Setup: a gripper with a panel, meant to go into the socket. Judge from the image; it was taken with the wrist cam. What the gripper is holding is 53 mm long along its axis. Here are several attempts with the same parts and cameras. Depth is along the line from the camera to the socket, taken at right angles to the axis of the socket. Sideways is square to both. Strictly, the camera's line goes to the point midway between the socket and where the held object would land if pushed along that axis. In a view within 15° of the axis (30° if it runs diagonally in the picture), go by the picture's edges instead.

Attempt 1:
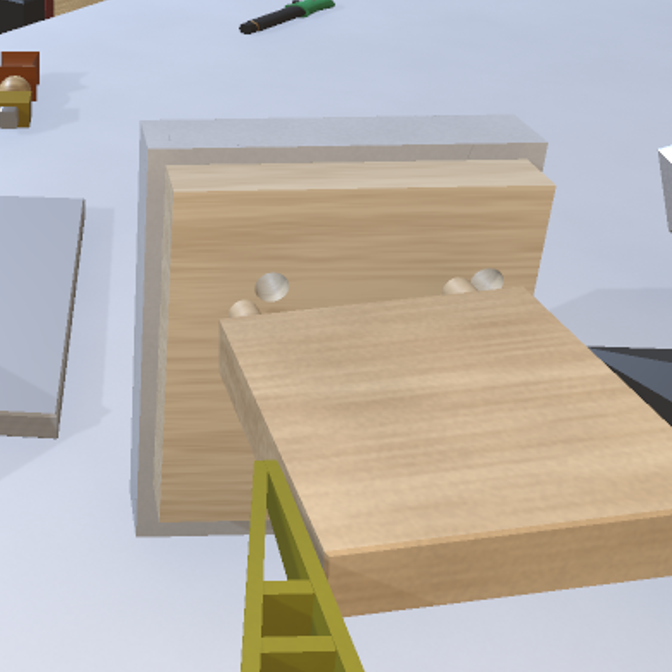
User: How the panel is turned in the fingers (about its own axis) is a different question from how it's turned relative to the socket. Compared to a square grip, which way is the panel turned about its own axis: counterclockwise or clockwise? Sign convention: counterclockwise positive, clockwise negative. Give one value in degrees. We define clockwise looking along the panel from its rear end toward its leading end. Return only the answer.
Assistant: 3.4
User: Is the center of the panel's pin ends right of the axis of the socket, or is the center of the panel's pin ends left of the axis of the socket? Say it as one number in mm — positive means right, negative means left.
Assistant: -5.2
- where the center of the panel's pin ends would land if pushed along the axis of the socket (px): (346, 293)

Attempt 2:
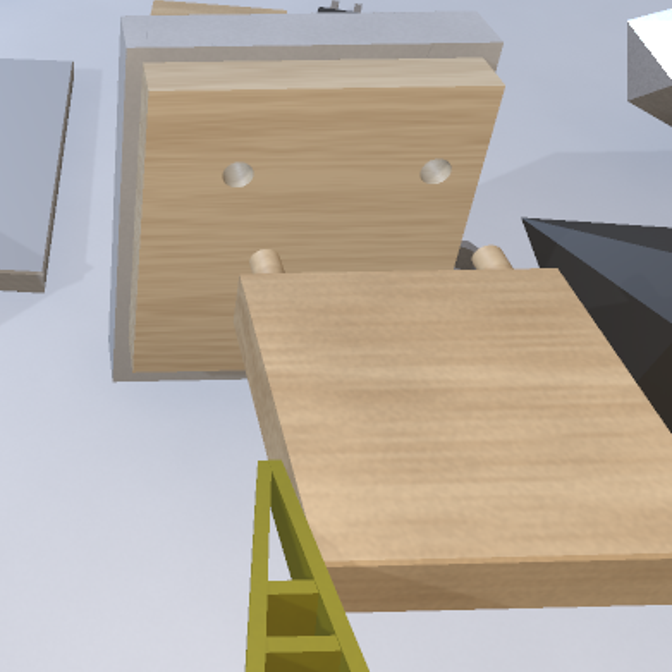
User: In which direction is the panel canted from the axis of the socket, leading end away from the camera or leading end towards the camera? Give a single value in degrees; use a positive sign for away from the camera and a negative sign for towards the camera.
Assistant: 0.0
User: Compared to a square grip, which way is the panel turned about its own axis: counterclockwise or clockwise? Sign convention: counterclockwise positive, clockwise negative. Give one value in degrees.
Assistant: 0.0
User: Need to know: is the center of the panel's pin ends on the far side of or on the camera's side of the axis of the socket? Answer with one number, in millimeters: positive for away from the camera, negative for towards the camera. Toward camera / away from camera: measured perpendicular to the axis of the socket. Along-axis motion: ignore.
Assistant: 0.0
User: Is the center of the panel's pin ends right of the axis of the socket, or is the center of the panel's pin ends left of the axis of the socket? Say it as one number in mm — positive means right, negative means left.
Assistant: 0.0
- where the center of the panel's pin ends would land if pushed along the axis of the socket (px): (337, 173)

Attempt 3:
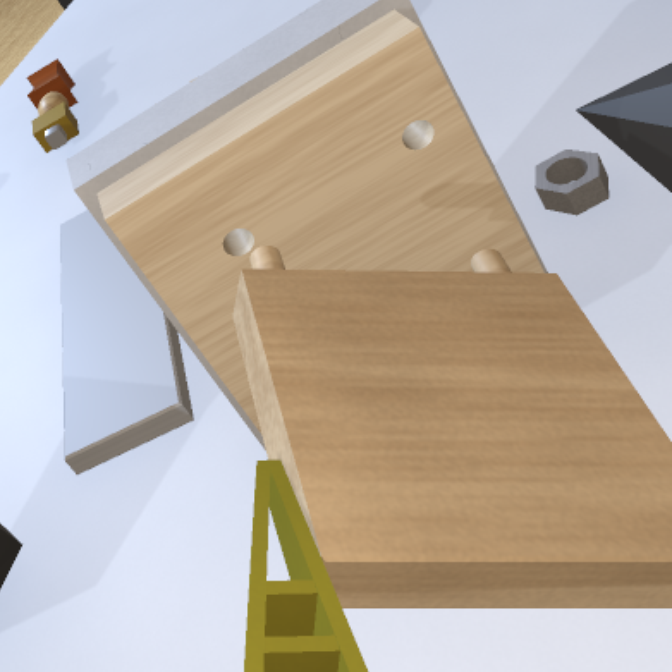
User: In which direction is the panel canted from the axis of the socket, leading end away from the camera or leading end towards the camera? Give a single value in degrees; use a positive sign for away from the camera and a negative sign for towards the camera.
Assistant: -4.9
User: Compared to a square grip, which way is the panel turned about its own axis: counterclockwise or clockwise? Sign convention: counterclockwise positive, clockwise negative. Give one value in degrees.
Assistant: -2.4
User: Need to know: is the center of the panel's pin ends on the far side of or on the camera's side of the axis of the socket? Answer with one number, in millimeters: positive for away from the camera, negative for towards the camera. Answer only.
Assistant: 4.2
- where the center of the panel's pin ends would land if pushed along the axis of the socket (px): (337, 207)

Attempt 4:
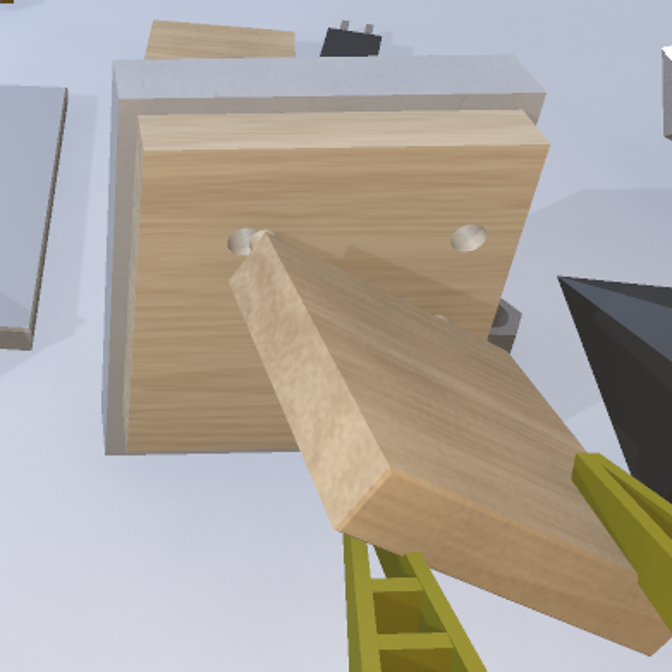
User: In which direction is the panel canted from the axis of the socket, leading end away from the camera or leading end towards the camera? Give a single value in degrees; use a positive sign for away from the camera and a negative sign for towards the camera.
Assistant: 5.9
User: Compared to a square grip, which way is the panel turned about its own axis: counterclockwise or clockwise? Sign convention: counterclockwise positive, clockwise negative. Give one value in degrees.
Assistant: -30.5
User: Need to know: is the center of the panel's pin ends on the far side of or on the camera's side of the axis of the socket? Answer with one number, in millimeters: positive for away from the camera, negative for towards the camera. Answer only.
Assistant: 7.5
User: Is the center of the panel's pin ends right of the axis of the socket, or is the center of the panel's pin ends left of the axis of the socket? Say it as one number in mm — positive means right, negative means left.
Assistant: -3.4
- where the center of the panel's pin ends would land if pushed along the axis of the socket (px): (350, 280)

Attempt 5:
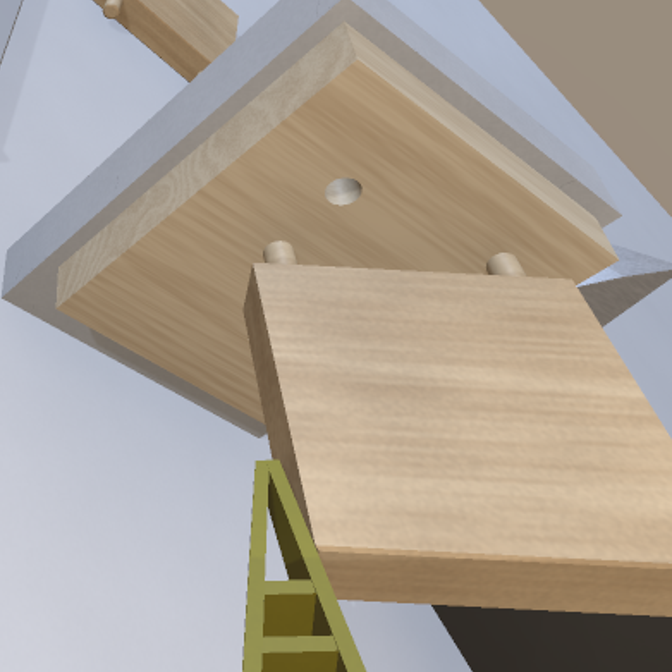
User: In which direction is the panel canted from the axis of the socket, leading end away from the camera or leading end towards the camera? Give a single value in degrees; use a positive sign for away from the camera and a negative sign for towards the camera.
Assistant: 4.2
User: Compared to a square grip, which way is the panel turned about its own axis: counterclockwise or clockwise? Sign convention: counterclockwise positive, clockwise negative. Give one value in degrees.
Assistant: -2.9
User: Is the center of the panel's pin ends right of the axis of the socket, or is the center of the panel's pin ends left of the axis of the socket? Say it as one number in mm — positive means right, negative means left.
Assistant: -4.9
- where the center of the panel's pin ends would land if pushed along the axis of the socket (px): (388, 252)

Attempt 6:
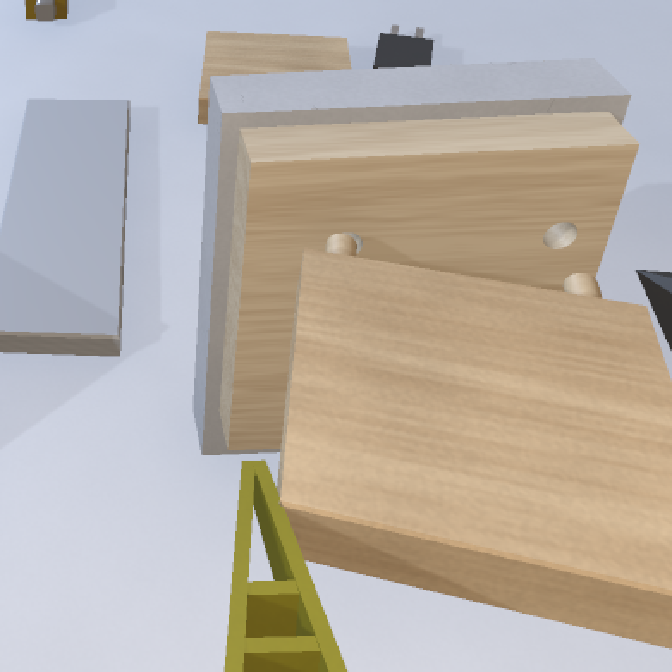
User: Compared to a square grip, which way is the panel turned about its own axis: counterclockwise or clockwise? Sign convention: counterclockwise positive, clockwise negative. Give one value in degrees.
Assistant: 0.1
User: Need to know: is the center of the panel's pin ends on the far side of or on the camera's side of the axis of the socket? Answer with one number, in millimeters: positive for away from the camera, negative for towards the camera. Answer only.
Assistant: -2.7
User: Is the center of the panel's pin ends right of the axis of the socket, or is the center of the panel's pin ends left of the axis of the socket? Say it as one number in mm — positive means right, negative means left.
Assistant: -1.0
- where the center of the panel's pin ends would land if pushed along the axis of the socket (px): (440, 232)
